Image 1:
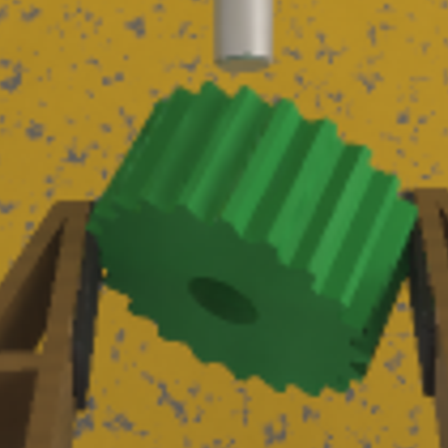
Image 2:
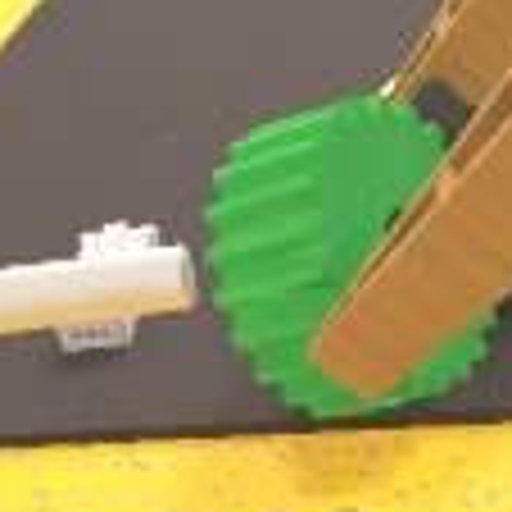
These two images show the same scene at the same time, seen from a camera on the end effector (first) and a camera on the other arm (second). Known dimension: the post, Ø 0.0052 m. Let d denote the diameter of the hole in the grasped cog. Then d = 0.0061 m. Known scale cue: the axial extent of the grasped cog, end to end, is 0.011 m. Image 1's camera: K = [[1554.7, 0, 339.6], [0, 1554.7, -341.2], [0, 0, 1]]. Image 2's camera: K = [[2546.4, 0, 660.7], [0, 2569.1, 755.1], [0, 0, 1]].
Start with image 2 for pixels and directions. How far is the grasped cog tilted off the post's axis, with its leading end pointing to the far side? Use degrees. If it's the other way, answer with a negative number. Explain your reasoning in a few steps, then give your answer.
If it were straight, the grasped cog would be seen about 83° from end-on
It's seen about 52° from end-on
Its tail end leans 83 - 52 = 31° to the near side, so its leading end points to the far side
So: 31
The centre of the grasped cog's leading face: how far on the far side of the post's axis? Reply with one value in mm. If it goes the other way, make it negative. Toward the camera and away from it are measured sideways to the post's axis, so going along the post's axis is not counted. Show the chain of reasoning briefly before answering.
Image 2: leading end at (305, 273), post at (190, 275)
Image 1: leading end at (281, 182), post at (243, 66)
Let g be the gap along the axis, d the offset away from image 2's camera, and s the offset downward in image 2
s ≈ 1.1 mm
In image 2 it looks 9.7 mm out along the axis: 0.99 g + 0.16 d = 9.7
In image 1 it looks 3.1 mm across the axis (right is positive): 0.92 d - 0.39 s = 3.1
Solving: g = 9.2 mm, d = 3.8 mm
So: 3.8
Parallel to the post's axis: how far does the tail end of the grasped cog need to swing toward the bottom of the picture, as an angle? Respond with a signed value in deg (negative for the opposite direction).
6
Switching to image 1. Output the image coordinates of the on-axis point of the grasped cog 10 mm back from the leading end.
(230, 286)
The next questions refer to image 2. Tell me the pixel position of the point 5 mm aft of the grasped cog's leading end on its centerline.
(350, 260)
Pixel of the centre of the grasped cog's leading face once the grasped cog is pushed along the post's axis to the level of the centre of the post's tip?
(199, 287)
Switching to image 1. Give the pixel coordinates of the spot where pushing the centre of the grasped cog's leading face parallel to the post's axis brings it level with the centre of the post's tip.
(279, 72)
